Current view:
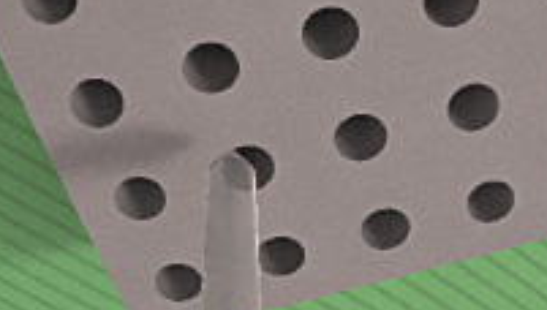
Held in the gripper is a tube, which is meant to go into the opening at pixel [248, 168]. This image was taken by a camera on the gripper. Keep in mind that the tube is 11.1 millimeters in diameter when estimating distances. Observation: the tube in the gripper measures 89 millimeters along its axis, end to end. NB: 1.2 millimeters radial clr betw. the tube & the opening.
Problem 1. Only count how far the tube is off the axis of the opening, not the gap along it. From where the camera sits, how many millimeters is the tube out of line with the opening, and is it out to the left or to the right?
4.2 mm, to the left
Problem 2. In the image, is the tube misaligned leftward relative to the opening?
Yes
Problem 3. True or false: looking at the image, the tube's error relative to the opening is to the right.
False
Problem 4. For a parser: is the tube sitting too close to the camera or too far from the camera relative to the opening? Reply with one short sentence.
It is too close to the camera.
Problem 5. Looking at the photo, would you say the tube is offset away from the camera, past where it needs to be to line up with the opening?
No
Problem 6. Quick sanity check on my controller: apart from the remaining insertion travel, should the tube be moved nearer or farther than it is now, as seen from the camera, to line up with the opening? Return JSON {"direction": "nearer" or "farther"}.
{"direction": "farther"}
